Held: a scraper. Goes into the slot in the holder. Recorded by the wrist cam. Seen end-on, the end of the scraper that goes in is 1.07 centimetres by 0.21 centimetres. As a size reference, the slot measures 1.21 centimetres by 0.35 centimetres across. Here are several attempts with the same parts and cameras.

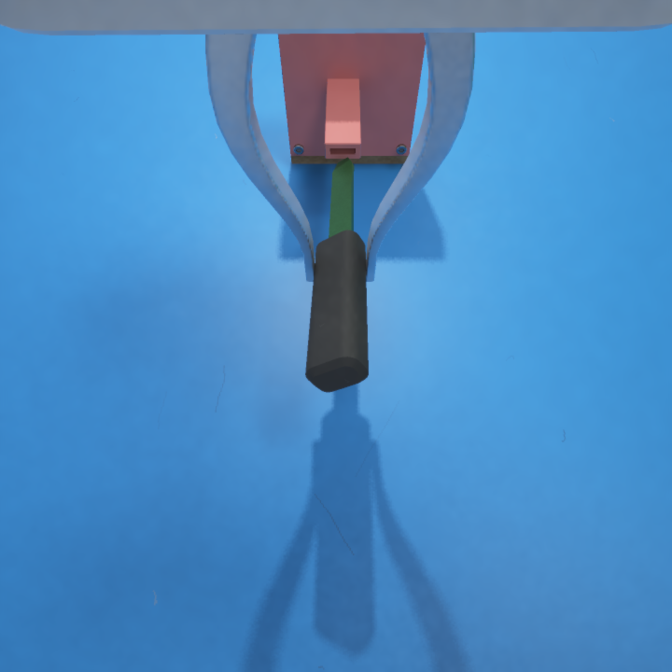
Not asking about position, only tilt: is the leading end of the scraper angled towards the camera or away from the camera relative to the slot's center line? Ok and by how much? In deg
8.8 deg away
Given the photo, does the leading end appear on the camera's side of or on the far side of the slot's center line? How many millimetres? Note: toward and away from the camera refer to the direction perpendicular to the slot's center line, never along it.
4.9 mm to the far side
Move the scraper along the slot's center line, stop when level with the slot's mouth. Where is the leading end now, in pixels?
(343,160)

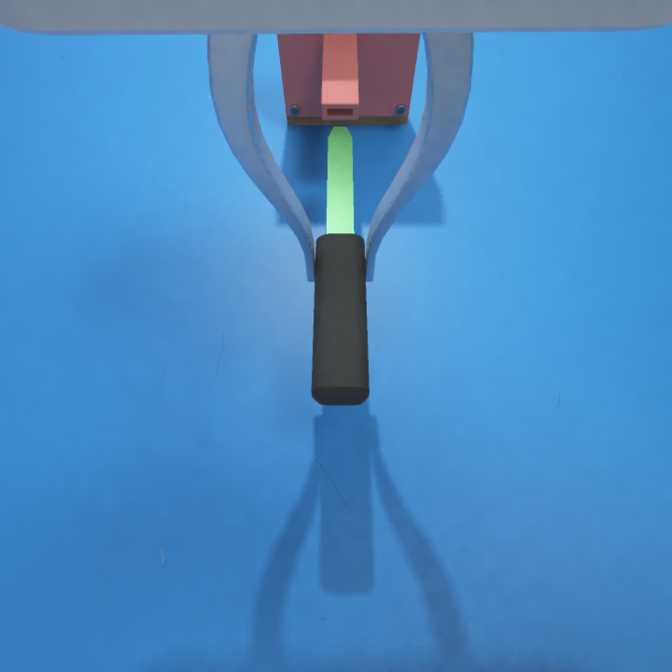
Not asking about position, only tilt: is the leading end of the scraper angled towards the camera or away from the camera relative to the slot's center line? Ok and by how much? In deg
0.0 deg
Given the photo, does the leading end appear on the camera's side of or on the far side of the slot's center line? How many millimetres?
0.0 mm
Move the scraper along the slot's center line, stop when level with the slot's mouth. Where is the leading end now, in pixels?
(340,112)

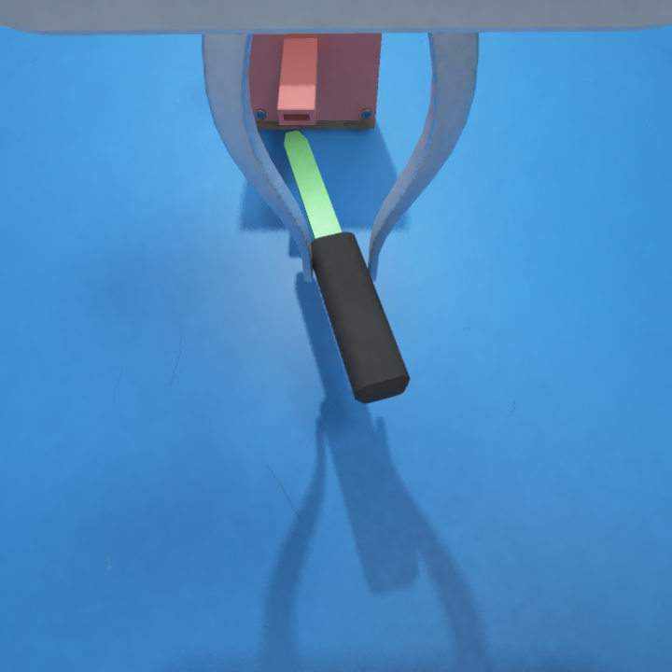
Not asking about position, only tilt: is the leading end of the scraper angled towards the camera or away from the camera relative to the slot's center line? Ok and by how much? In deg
2.5 deg away
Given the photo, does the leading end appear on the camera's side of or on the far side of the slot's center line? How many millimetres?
0.3 mm to the camera's side
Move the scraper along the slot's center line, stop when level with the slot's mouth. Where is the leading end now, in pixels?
(293,116)

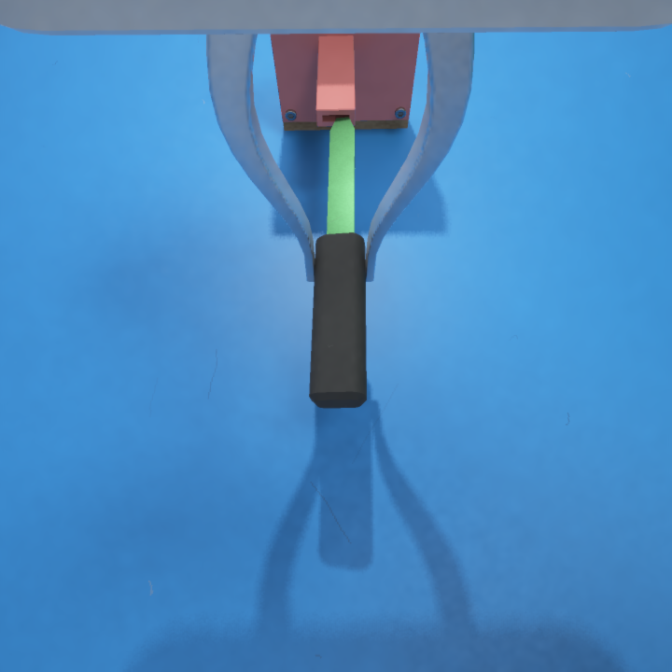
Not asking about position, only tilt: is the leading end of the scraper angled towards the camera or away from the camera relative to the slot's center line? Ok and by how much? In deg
3.4 deg towards
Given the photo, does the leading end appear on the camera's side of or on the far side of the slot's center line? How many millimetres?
0.1 mm to the camera's side
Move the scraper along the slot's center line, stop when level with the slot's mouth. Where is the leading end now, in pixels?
(342,118)

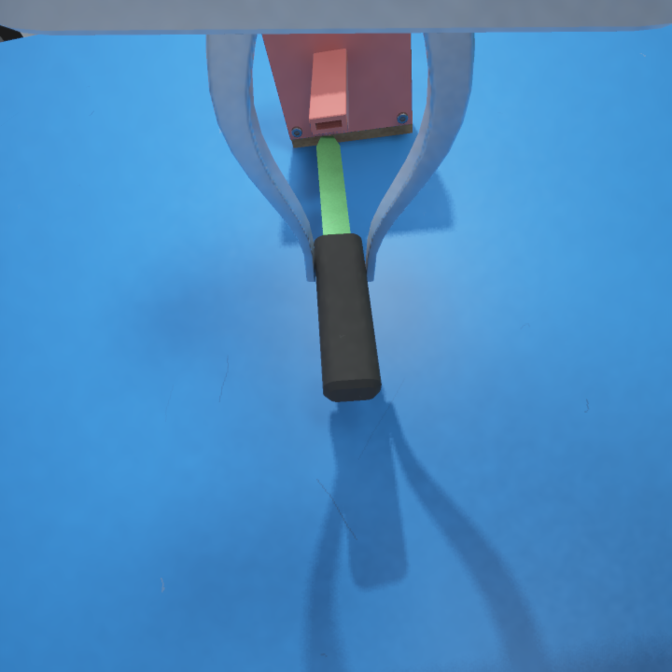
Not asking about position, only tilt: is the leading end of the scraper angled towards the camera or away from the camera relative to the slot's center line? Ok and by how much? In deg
0.8 deg away
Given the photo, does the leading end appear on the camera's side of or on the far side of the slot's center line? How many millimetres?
3.9 mm to the far side
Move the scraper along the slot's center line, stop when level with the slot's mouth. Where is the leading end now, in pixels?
(327,132)
